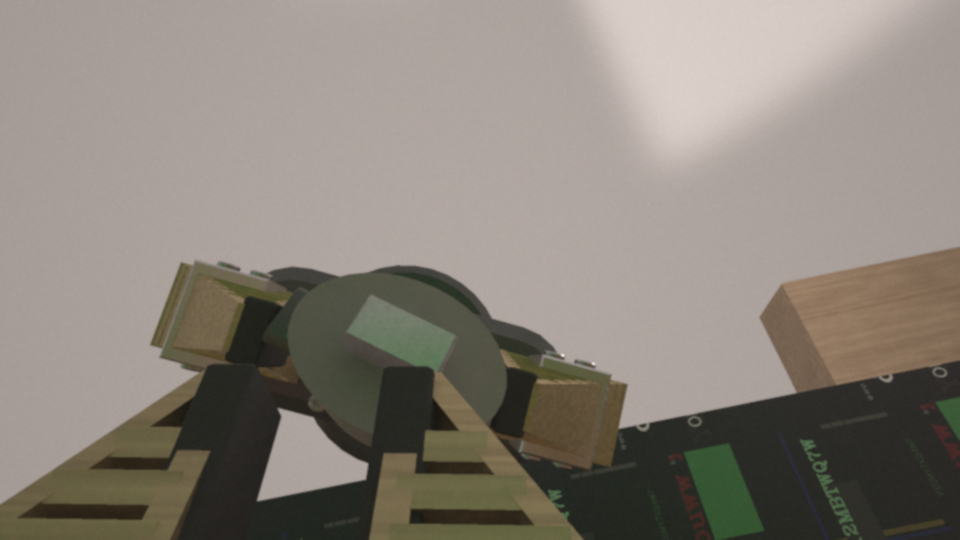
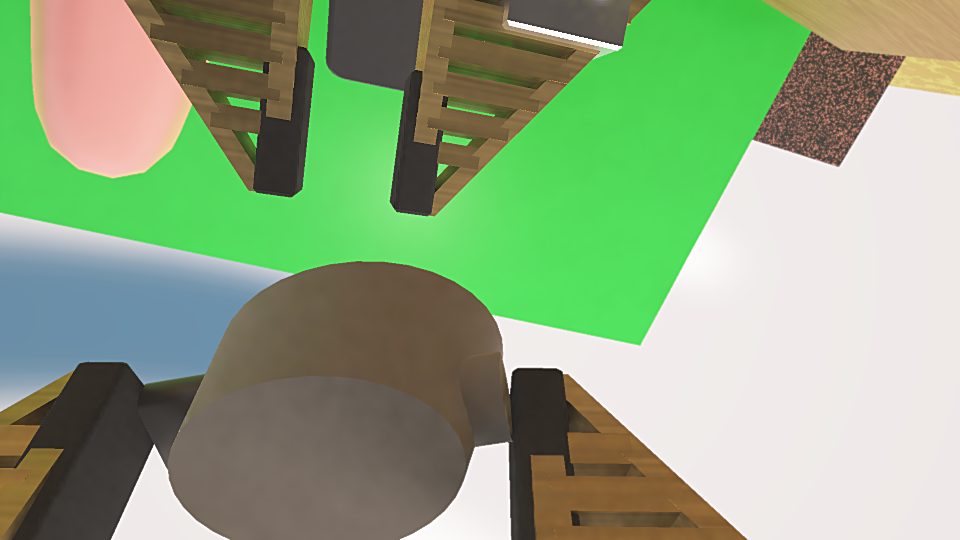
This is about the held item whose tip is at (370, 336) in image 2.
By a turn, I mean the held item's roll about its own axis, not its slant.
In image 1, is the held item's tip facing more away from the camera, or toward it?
toward
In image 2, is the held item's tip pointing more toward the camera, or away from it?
away
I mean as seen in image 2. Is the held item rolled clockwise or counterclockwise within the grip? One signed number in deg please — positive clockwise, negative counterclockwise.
-11.5
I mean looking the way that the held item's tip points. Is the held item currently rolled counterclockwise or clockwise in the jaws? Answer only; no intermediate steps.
counterclockwise
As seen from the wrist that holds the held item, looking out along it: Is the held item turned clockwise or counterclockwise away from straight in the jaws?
counterclockwise
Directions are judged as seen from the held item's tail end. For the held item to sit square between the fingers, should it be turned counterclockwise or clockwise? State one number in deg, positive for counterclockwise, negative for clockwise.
-11.5
